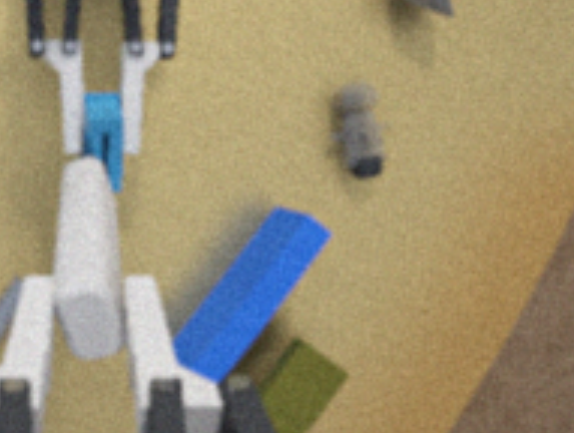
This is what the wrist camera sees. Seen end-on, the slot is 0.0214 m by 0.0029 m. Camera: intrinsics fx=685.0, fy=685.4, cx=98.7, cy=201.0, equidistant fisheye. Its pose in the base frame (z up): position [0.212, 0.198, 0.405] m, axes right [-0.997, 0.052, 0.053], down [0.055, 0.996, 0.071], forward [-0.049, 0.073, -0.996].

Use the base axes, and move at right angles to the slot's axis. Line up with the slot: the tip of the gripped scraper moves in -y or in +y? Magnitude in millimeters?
6.7 mm +y
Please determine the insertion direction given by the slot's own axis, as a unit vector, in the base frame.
[0.00, -0.37, -0.93]
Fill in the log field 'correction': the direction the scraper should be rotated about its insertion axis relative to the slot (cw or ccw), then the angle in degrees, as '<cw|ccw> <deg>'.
cw 20
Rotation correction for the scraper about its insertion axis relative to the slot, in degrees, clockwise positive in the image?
+20
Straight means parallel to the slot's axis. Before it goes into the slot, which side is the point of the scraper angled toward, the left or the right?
It's angled toward the right.
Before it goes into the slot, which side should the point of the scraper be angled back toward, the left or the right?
It should be angled back toward the left.
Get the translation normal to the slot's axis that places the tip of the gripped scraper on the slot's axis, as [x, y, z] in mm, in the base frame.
[-6.8, 6.7, -2.7]
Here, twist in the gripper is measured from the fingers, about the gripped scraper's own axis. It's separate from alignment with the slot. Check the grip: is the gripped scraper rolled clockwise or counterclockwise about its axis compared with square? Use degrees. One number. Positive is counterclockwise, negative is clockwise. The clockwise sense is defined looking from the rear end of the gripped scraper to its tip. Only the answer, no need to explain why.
18
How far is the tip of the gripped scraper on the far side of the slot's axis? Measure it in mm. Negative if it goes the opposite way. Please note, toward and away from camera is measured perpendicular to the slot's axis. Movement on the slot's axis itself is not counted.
-8.1
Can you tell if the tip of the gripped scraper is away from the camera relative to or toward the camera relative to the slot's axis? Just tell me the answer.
Toward
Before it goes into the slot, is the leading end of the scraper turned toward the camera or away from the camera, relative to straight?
away
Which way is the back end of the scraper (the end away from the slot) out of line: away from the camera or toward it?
Toward it
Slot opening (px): x=105, y=155
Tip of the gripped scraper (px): x=89, y=141
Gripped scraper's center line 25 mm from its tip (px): x=89, y=162
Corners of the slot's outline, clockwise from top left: x=102, y=132, x=109, y=132, x=107, y=178, x=101, y=178
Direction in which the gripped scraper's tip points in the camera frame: [-0.01, -0.41, 0.91]
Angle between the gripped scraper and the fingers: 0 degrees
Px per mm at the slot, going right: 2.3
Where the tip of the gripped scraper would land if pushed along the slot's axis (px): x=89, y=141
